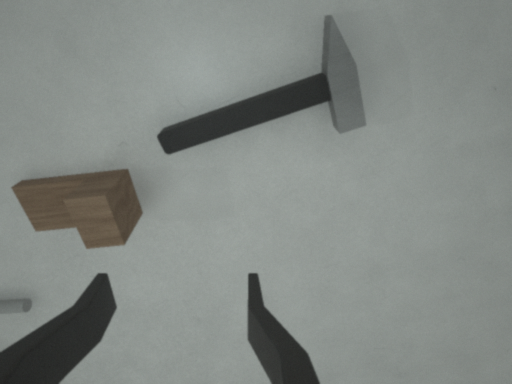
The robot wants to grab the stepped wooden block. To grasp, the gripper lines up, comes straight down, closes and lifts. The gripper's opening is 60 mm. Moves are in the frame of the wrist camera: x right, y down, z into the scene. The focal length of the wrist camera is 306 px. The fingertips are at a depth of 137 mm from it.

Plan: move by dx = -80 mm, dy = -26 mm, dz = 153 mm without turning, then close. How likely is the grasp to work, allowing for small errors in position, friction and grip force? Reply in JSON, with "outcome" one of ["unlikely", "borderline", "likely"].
{"outcome": "unlikely"}

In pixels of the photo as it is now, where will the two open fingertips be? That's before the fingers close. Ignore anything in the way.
[103, 211] and [167, 211]

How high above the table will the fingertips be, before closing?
30 mm

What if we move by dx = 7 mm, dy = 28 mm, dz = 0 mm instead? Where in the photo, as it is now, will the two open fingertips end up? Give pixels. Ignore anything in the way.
[129, 355] and [264, 354]

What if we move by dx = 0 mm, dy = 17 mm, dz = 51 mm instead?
[151, 292] and [250, 292]
